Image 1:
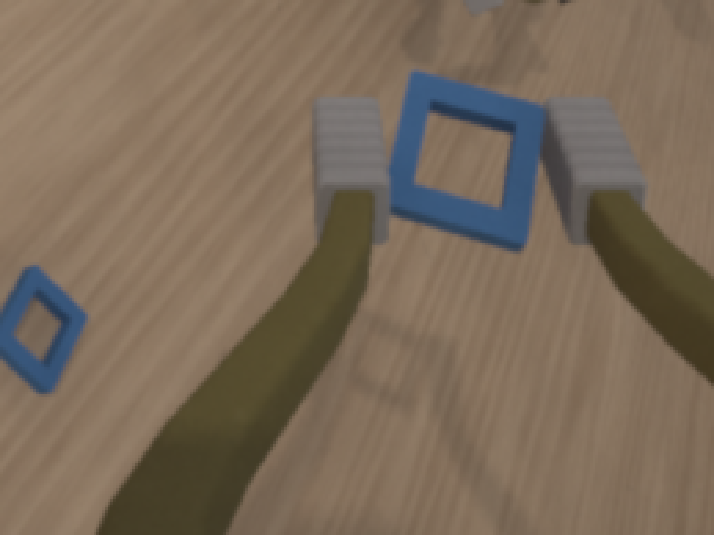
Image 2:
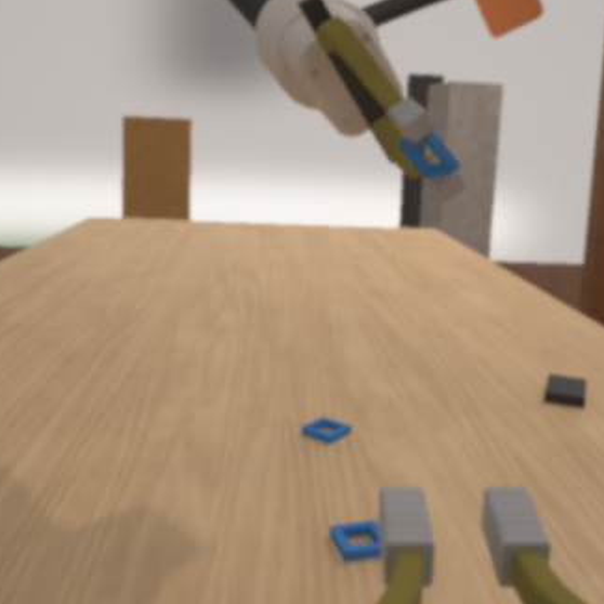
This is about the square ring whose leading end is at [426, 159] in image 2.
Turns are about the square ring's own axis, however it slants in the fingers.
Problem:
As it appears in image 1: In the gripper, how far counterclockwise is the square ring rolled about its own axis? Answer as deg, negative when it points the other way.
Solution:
-16

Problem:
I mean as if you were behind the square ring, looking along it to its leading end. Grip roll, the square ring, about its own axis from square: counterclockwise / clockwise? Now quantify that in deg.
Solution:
clockwise, 16 degrees

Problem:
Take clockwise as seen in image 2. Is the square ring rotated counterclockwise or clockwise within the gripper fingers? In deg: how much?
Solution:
counterclockwise, 16 degrees
